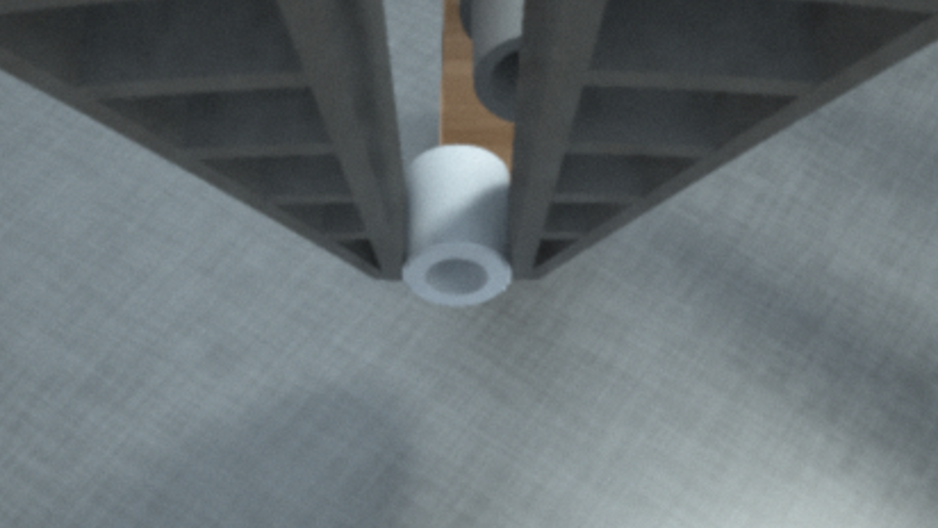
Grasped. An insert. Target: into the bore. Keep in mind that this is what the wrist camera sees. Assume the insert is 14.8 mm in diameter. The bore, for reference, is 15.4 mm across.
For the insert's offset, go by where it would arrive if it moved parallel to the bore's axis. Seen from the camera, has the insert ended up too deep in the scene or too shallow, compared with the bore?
Too shallow
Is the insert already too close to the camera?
Yes
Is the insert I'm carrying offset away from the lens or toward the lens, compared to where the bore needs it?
It's offset toward the lens.
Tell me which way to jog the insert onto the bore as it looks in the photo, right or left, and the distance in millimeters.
Right, 12.8 millimeters
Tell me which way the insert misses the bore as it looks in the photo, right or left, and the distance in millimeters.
Left, 12.8 millimeters
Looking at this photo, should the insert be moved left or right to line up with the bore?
It should be moved right.
